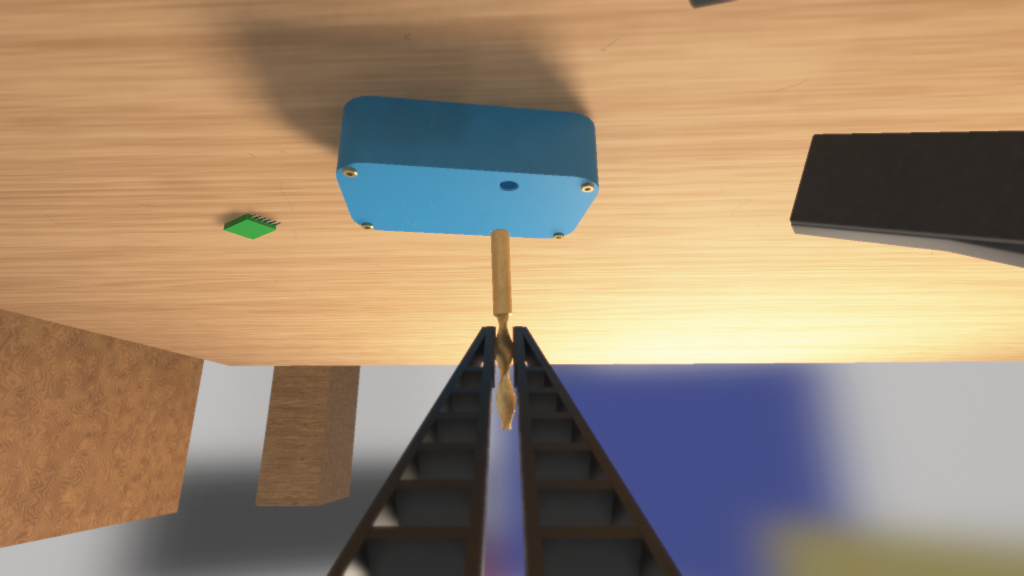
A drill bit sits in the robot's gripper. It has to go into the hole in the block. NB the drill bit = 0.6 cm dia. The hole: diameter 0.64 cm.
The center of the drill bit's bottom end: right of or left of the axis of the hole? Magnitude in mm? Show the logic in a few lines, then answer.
Leading end at [499, 231], hole at [508, 186]
Gap along the axis ≈ 20.0 mm
Pushed straight in, it lands at [500, 176]
Its miss has a component of 8.3 px left
Scale that way ≈ 2.92 px/mm
Offset = 8.3 / 2.92 = 2.8 mm
Answer: left, 2.8 mm
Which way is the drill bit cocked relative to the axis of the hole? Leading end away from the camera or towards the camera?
towards
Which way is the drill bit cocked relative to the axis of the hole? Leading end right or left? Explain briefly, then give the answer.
Leading end at [499, 231]
50 mm back along its center line: [505, 388]
If it were straight, that would be at [499, 388]
The difference has a component of 6.0 px right
At about 3.34 px/mm, that's 6.0 / 3.34 = 1.8 mm
Its rear end leans asin(1.8 / 50) = 2° that way, so its leading end points left
Answer: left
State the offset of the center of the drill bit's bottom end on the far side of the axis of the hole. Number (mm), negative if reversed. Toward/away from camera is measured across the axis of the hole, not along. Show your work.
Leading end at [499, 231], hole at [508, 186]
Gap along the axis ≈ 20.0 mm
Pushed straight in, it lands at [500, 176]
Its miss has a component of 10.1 px towards the camera
Scale that way ≈ 1.44 px/mm
Offset = 10.1 / 1.44 = 7.0 mm
Answer: -7.0
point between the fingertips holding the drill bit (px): [504, 336]
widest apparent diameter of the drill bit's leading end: 15 px
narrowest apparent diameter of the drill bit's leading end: 4 px
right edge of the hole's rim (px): [517, 186]
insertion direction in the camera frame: [0.00, -0.95, 0.30]
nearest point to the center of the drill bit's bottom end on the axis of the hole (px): [508, 239]
